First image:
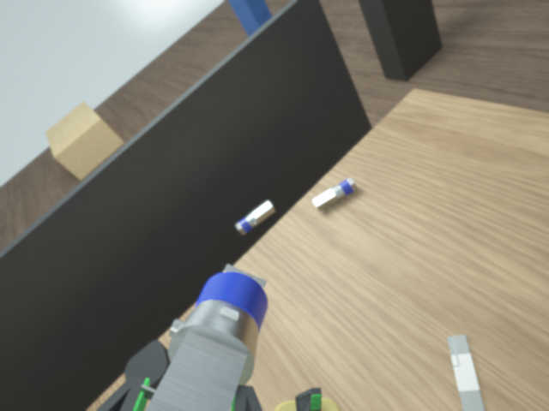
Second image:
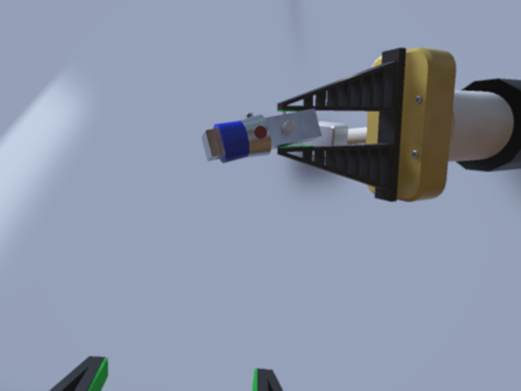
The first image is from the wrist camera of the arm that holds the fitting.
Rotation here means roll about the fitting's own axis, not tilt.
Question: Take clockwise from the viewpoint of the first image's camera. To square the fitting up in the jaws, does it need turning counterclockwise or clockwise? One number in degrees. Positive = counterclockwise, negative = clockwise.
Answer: +15
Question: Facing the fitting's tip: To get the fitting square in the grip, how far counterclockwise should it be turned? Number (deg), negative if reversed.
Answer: -15
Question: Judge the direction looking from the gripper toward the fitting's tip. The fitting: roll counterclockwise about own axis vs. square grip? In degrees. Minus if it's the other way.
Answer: -15
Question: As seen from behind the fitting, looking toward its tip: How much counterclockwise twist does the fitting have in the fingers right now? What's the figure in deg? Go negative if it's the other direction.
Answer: -15
